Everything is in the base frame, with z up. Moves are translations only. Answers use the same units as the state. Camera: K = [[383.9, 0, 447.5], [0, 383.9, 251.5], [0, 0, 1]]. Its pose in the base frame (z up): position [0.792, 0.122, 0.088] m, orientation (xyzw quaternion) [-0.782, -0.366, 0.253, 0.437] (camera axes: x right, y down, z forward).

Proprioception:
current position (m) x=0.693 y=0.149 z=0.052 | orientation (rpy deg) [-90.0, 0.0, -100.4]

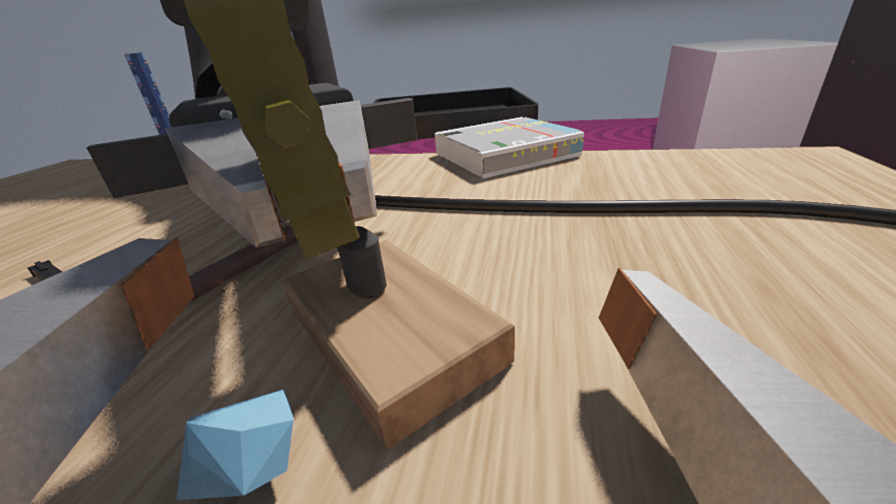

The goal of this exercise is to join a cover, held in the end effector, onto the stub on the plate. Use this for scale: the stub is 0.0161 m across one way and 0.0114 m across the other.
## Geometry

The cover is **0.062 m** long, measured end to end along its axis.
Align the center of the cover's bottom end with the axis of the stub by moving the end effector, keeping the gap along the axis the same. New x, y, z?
x=0.693 y=0.158 z=0.052

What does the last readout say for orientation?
[-90.0, 0.0, -100.4]
